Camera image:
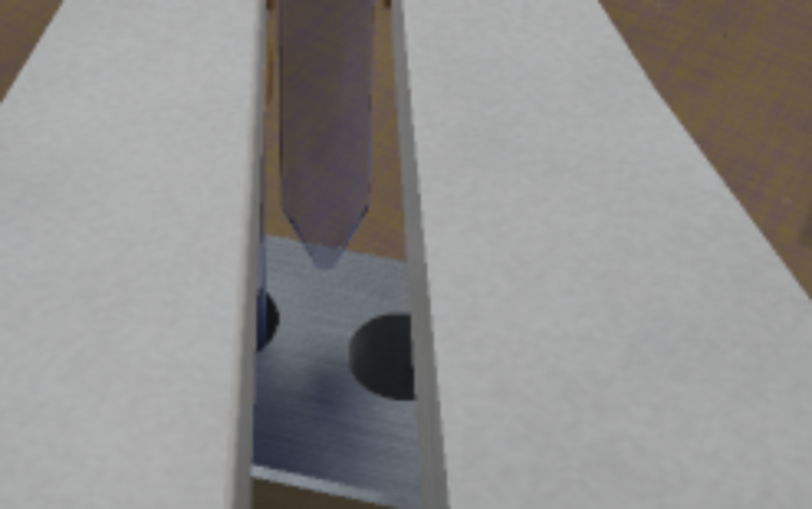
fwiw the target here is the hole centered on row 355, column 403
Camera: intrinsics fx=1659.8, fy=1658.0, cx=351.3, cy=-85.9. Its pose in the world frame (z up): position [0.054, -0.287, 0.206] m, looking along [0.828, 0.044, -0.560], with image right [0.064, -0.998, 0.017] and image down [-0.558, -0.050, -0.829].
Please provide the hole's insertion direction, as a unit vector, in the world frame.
[0.00, 0.00, -1.00]

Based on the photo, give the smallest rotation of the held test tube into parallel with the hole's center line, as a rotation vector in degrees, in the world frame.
[1, -5, 0]

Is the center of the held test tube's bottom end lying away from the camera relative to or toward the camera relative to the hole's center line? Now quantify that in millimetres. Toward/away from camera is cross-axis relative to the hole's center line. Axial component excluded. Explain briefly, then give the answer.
Tip at x=325, y=263, hole at x=403, y=355
Gap along the axis ≈ 8.8 mm
Pushed straight in, it lands at x=324, y=312
Its miss has a component of 39.9 px away from the camera
Scale that way ≈ 6.18 px/mm
Offset = 39.9 / 6.18 = 6.5 mm
Answer: away, 6.5 mm

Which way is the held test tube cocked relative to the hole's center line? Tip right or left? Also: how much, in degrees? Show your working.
Tip at x=325, y=263
30 mm back along its center line: x=325, y=59
If it were straight, that would be at x=327, y=74
The difference has a component of 2.6 px left
At about 8.81 px/mm, that's 2.6 / 8.81 = 0.3 mm
Its top leans asin(0.3 / 30) = 1° that way, so its tip points right
Answer: right, 1°

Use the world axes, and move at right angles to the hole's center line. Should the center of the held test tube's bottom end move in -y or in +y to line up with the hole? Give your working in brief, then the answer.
Move right ≈ 9.9 mm, along [0.03, -1.00, 0.00]
Move away from the camera ≈ -6.5 mm, along [1.00, 0.03, 0.00]
y: 9.9 × -1.0 + -6.5 × 0.03 = -10.1 mm
Answer: -y

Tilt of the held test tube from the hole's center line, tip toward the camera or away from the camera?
toward

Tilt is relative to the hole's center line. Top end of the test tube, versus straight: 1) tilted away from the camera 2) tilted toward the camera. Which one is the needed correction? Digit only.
2

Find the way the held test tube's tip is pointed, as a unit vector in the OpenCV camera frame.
[-0.01, 0.88, 0.48]
